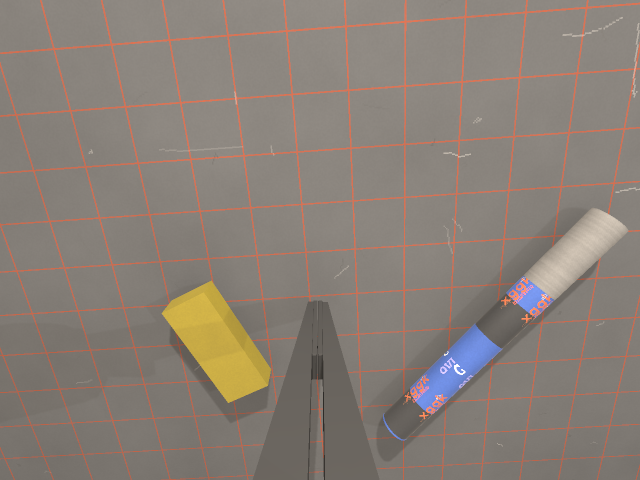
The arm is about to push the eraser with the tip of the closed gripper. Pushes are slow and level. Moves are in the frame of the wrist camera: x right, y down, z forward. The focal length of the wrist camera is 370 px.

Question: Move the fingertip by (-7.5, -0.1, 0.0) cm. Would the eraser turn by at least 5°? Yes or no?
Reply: Yes

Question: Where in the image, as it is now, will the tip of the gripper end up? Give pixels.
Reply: (155, 309)

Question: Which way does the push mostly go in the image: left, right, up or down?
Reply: left

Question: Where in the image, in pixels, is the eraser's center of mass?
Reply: (220, 343)
